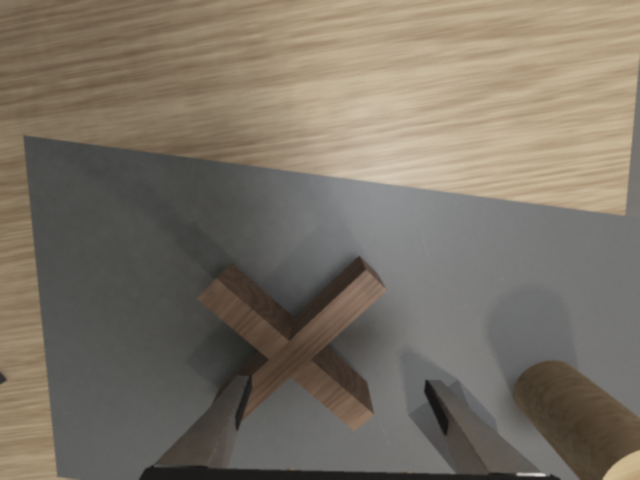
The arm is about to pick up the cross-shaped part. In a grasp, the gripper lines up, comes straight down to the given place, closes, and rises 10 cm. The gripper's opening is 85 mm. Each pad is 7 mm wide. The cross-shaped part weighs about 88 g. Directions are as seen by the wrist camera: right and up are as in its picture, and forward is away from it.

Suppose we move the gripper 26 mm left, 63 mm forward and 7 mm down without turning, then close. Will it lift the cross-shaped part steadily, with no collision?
Yes

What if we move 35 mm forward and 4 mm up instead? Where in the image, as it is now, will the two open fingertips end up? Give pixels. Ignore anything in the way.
(266, 346) and (403, 349)

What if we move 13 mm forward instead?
(257, 369) and (415, 373)

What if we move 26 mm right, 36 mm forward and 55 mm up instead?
(308, 263) and (445, 266)

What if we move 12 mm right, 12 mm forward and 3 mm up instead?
(279, 364) and (438, 367)

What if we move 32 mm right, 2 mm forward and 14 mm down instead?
(317, 408) and (486, 411)

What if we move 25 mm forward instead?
(262, 359) and (408, 362)

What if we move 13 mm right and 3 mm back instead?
(277, 384) and (453, 388)

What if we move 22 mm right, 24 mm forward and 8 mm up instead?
(300, 346) and (446, 350)
